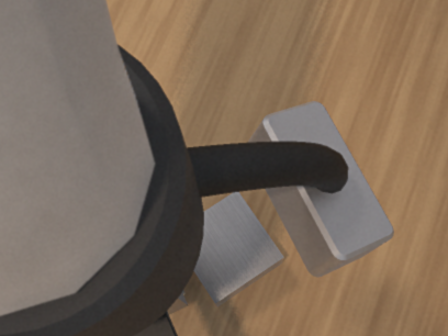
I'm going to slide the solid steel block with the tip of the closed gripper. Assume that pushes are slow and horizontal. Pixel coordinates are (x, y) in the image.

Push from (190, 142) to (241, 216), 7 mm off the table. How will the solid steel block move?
It slides, and turns clockwise by about 25° (seen from above).
